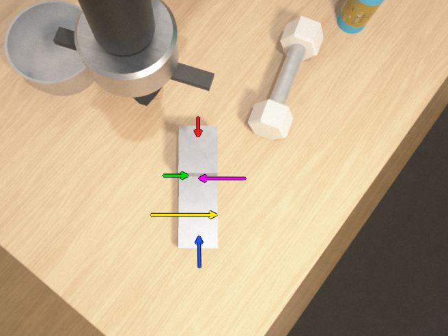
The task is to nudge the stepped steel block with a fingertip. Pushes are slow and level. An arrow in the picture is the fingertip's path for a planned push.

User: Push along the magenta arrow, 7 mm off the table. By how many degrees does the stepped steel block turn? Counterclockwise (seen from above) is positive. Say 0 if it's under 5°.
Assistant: 0
